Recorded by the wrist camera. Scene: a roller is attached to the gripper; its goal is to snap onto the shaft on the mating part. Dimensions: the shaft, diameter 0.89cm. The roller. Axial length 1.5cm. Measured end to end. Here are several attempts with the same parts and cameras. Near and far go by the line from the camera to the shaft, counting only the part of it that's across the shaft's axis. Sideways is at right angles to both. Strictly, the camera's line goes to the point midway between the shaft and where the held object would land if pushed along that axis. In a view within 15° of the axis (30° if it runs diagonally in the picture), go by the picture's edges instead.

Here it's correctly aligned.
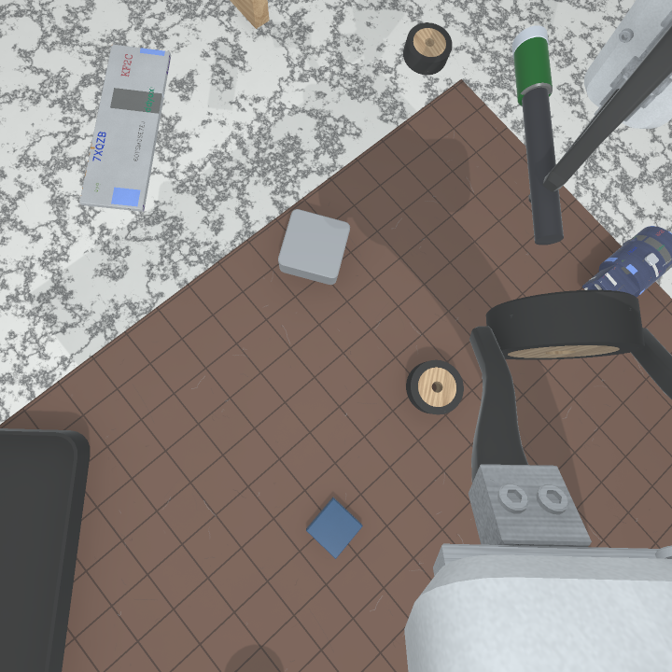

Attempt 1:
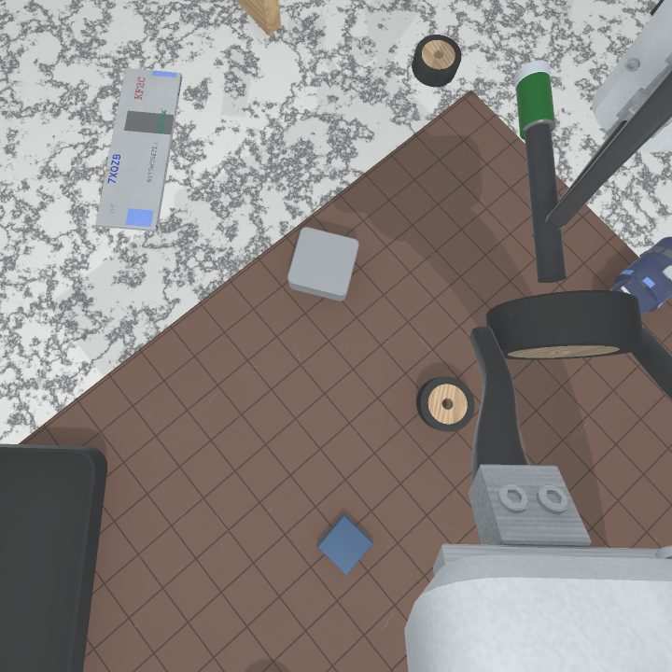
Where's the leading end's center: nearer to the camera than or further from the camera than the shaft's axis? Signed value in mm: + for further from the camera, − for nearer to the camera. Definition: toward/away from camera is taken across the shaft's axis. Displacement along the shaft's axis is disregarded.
-2

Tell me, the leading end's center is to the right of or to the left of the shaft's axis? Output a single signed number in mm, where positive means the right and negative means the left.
0

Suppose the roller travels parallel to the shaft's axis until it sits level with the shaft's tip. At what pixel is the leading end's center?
(552, 277)

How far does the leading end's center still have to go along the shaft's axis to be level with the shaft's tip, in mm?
11 mm

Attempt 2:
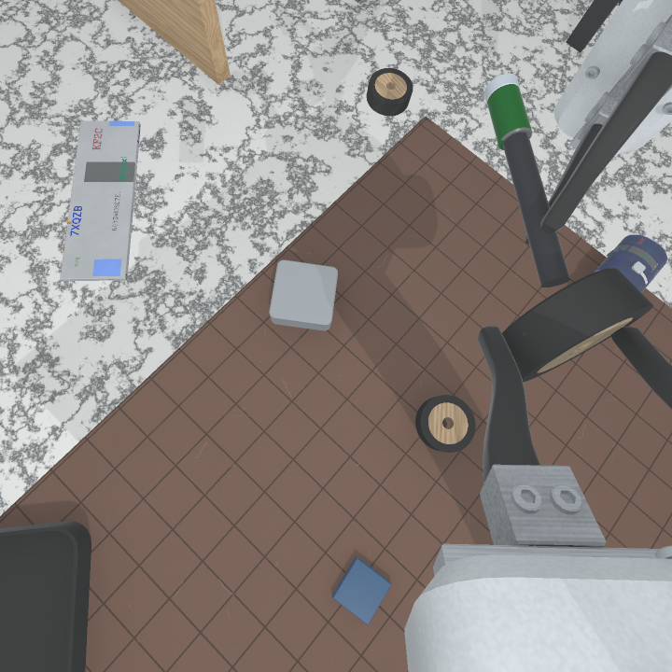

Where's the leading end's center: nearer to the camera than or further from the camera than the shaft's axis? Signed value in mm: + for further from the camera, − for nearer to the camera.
3

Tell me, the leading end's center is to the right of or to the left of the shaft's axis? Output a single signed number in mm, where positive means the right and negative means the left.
-3

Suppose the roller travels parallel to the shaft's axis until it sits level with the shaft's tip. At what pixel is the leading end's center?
(545, 287)

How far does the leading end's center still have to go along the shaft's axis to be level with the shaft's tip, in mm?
8 mm

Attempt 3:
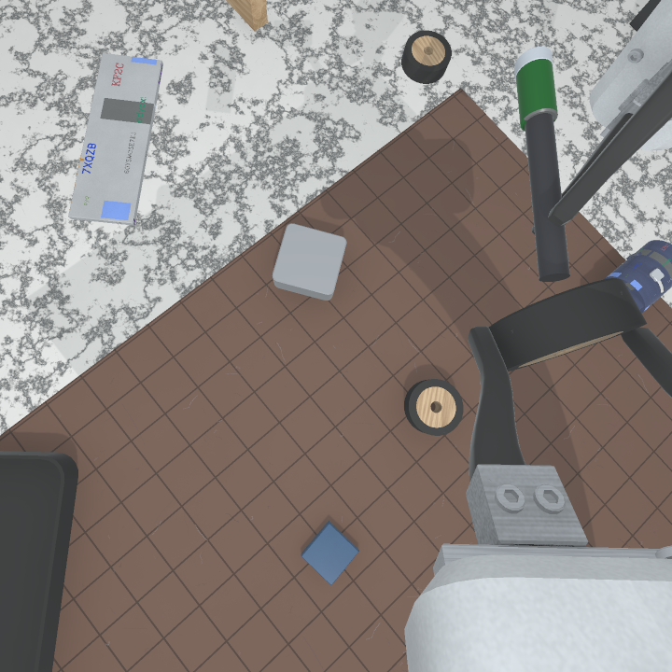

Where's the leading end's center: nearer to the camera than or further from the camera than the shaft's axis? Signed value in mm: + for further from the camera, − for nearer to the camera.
7

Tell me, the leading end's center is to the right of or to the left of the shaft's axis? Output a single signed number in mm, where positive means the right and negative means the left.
-3

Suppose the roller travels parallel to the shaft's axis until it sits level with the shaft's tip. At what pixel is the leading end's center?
(545, 284)

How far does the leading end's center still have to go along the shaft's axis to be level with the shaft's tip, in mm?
9 mm

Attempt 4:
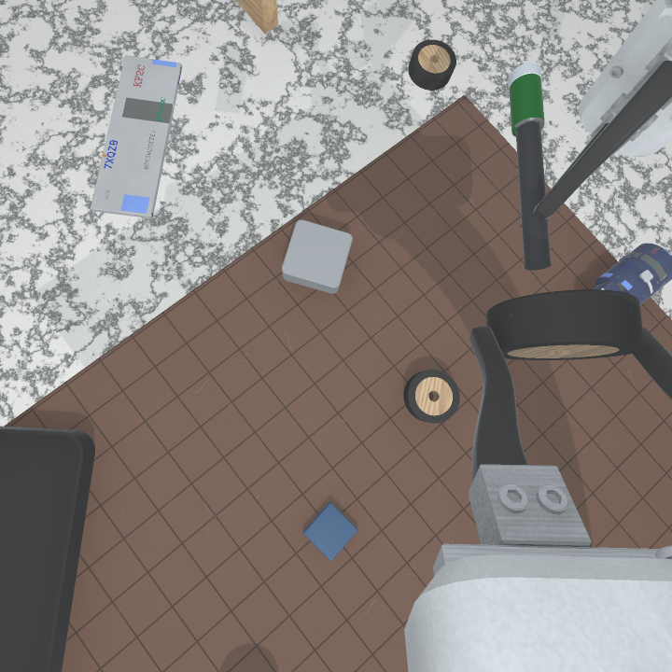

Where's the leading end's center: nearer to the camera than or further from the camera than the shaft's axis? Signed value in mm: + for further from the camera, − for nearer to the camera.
-8

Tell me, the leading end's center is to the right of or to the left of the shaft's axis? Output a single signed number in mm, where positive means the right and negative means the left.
5

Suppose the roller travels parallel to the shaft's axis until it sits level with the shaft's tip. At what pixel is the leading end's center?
(552, 256)

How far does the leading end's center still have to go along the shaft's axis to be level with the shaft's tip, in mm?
18 mm

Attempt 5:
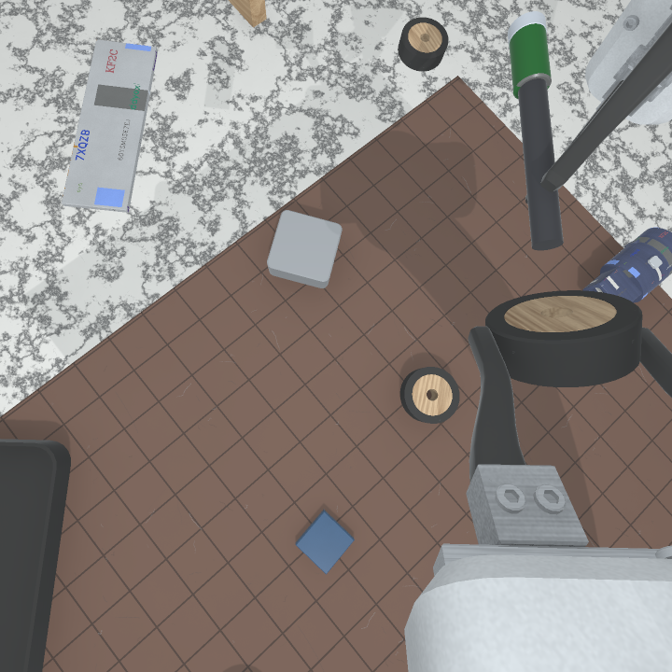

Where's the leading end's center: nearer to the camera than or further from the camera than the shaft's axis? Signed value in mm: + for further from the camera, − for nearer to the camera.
9

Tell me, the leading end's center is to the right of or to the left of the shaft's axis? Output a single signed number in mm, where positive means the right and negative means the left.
1

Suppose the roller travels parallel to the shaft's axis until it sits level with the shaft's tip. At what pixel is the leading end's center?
(550, 254)

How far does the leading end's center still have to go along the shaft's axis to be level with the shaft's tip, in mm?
20 mm

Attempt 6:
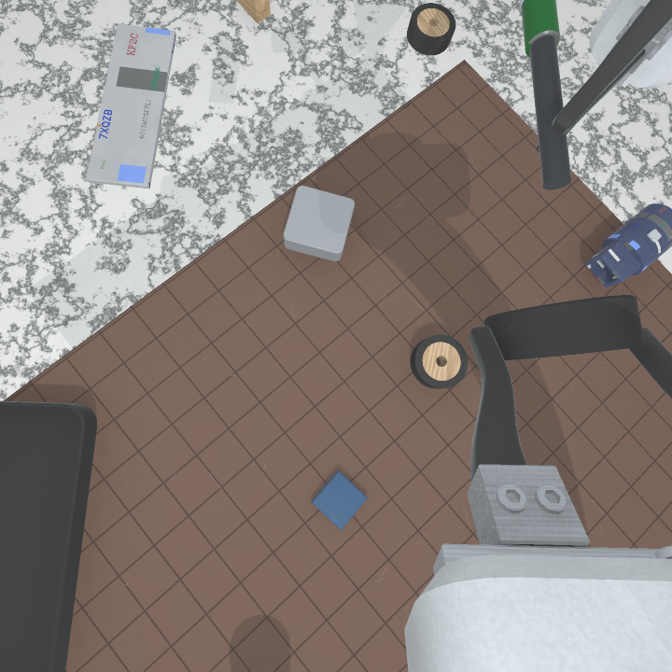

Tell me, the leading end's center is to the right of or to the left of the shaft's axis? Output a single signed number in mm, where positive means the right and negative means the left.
-5

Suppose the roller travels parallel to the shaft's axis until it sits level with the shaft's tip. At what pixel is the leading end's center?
(541, 184)

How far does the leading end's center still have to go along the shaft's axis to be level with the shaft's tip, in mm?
45 mm

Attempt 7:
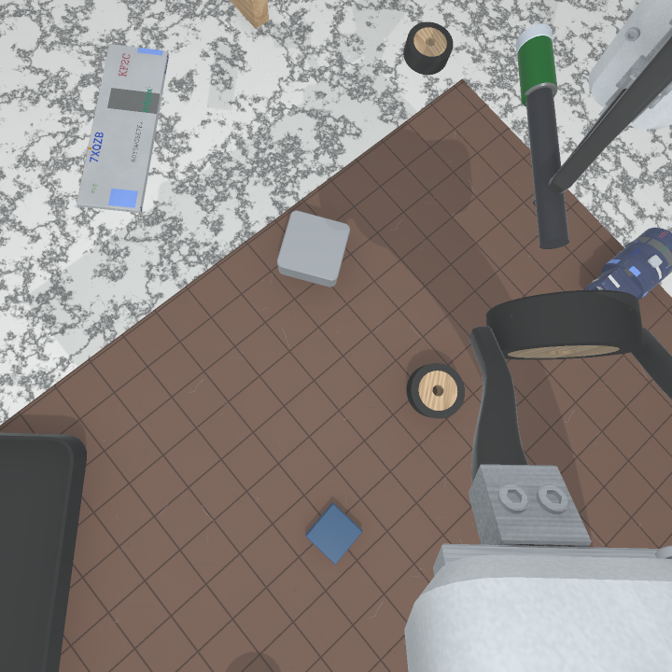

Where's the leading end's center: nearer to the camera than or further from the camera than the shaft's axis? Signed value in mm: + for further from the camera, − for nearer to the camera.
3

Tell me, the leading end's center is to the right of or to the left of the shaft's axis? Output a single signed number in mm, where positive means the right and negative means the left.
-1

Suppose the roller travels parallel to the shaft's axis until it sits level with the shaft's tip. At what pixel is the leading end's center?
(549, 247)

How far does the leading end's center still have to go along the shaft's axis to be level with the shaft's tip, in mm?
21 mm
